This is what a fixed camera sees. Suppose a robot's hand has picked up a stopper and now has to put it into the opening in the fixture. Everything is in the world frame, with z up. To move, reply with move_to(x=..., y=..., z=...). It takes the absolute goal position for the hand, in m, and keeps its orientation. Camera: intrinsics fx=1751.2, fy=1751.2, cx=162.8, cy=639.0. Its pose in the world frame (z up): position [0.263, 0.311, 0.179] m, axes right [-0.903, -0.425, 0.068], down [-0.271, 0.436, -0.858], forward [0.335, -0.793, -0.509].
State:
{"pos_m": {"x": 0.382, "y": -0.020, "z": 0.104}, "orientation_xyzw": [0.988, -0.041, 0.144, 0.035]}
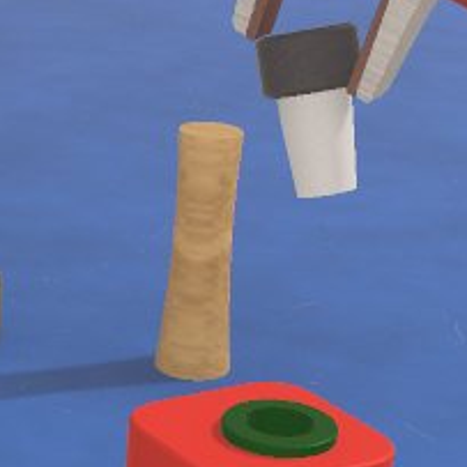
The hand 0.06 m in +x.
move_to(x=0.442, y=-0.020, z=0.104)

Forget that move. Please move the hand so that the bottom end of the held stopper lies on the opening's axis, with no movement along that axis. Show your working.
Now at {"x": 0.382, "y": -0.020, "z": 0.104}
Move by {"x": 0.000, "y": 0.012, "z": 0.000}
x: 0.382 + 0.000 = 0.382
y: -0.020 + 0.012 = -0.008
z: 0.104 + 0.000 = 0.104
Answer: move_to(x=0.382, y=-0.008, z=0.104)
